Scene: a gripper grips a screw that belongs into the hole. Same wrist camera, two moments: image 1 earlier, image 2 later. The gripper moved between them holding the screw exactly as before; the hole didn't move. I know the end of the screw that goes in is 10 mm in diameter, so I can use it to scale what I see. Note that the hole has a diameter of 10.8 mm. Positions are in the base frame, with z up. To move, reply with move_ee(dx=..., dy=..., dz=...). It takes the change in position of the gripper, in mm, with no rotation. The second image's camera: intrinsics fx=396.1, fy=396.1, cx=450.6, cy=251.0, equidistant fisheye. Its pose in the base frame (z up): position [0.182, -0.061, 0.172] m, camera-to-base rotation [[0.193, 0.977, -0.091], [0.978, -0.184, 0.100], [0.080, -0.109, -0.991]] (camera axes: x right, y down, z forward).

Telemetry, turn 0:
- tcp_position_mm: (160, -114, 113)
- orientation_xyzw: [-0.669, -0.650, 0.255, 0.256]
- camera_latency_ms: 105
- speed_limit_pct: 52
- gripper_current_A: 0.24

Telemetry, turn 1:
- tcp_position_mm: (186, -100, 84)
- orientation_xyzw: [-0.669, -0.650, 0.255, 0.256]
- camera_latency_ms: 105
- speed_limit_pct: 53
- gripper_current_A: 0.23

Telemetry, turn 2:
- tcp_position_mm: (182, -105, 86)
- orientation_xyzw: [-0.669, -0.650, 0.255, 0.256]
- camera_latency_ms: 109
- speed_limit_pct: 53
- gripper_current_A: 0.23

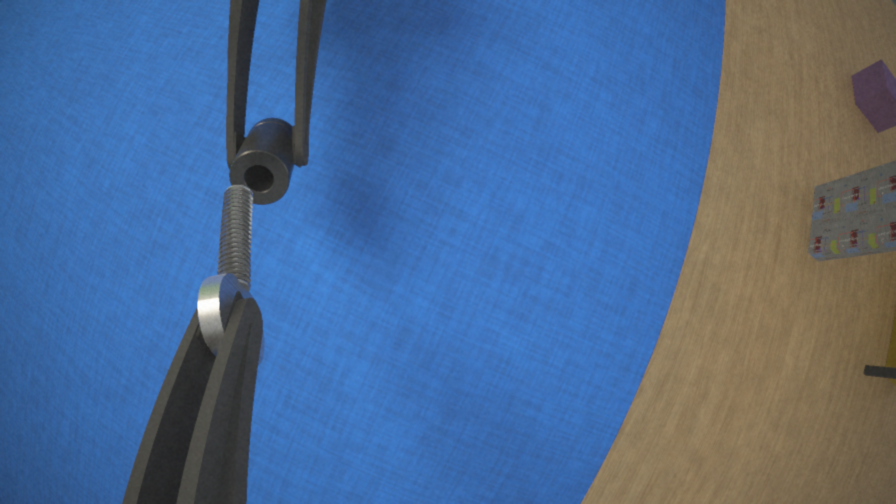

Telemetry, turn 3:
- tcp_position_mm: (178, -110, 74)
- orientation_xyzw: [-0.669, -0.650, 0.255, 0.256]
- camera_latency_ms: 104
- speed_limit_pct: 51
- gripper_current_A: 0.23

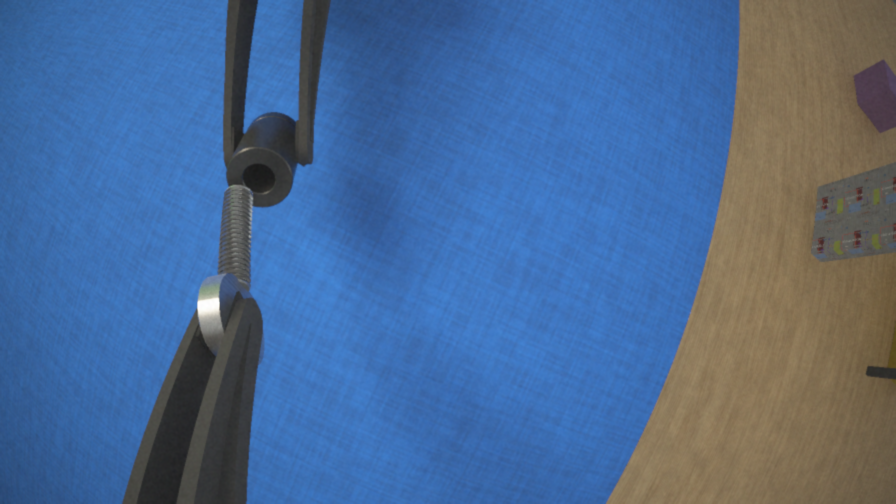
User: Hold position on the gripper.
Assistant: move_ee(dx=0, dy=0, dz=0)
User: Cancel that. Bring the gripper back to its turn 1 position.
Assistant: move_ee(dx=8, dy=10, dz=10)
